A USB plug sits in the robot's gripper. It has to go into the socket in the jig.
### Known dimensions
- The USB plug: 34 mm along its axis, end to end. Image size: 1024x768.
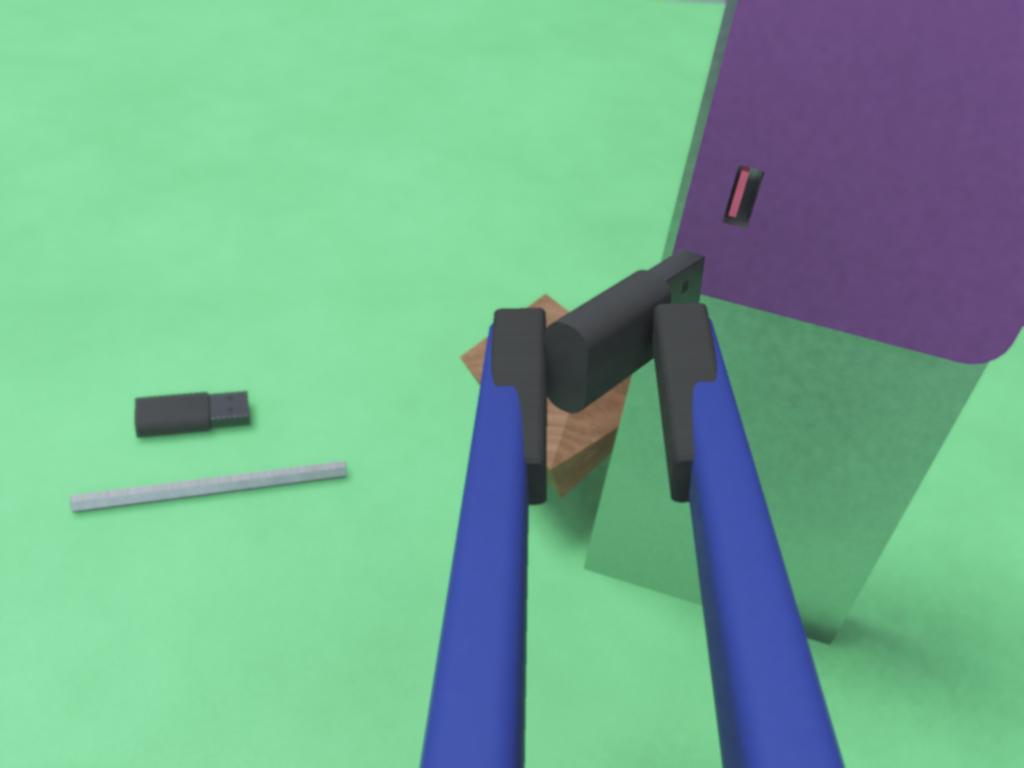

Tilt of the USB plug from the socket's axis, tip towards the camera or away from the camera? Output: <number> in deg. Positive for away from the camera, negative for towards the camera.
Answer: +3
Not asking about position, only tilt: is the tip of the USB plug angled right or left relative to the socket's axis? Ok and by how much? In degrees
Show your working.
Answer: Tip at (689, 285)
30 mm back along its center line: (580, 358)
If it were straight, that would be at (657, 397)
The difference has a component of 84.2 px left
At about 7.05 px/mm, that's 84.2 / 7.05 = 11.9 mm
Its back end leans asin(11.9 / 30) = 23° that way, so its tip points right
Final answer: right, 23°
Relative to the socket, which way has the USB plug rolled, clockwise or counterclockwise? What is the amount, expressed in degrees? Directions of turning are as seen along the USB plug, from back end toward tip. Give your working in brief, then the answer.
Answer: Across its tip, its midline runs from (678, 281) to (701, 289)
Matched to the socket, that would run from (678, 279) to (701, 291)
So it's rolled about 9° counterclockwise
Final answer: counterclockwise, 9°
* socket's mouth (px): (742, 197)
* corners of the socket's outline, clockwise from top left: (738, 164), (765, 171), (747, 228), (721, 222)
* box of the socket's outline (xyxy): [721, 164, 765, 228]
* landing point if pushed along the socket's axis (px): (716, 193)
